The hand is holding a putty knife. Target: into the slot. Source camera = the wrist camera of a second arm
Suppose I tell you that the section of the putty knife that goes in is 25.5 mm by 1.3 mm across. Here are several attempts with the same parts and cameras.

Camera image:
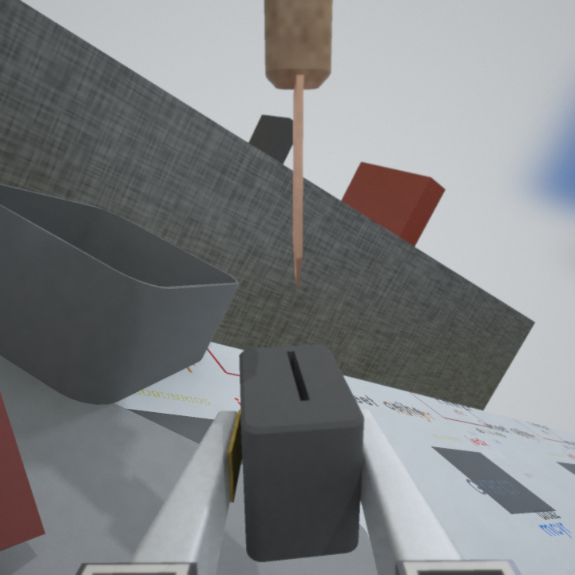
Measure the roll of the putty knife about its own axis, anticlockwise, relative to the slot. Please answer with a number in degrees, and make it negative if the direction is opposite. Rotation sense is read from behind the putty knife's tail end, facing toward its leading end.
-6
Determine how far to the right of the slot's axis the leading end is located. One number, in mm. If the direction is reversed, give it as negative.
0.0
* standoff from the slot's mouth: 24.0 mm

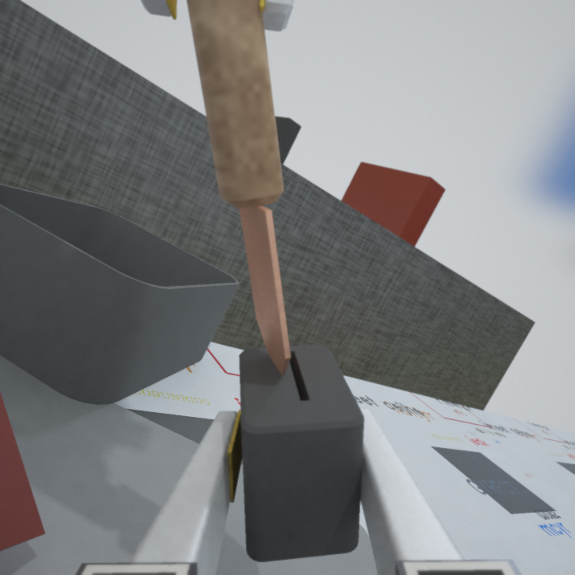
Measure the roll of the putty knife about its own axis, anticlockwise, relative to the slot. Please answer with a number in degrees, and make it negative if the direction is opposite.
12
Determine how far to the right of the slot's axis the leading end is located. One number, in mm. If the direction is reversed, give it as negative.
-5.4
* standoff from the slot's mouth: 0.4 mm

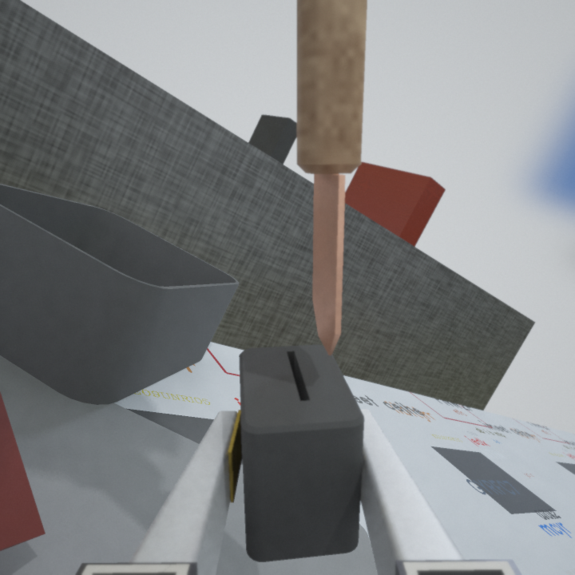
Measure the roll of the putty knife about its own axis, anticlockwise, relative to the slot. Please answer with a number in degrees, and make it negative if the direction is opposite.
1
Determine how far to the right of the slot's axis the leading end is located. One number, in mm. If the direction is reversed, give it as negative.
6.8
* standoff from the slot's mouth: 6.3 mm

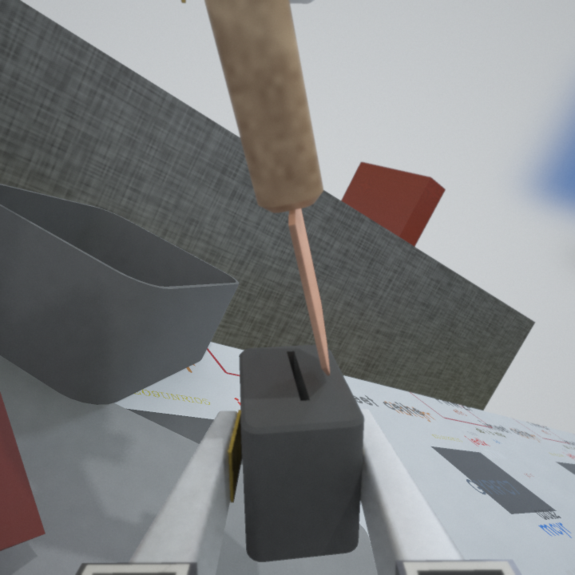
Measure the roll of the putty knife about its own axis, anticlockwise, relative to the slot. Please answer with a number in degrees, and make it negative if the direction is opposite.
-9
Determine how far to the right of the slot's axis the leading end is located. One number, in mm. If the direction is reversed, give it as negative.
7.4
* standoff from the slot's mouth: 3.3 mm

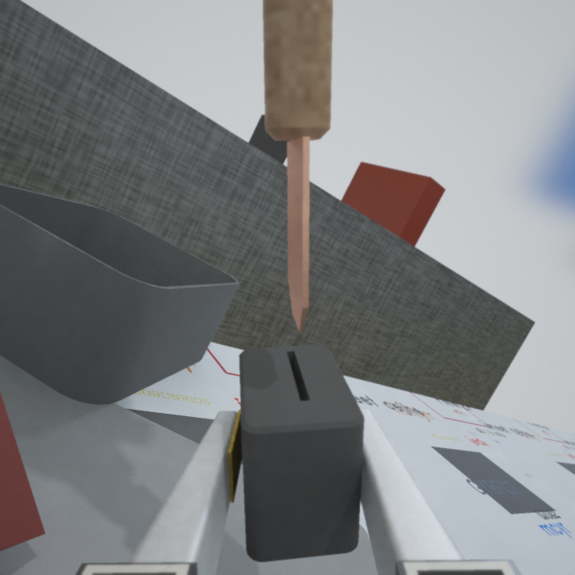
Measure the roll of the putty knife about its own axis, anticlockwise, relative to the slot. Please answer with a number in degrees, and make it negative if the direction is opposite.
0
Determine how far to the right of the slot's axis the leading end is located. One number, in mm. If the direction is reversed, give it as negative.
0.0
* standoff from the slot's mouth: 13.4 mm
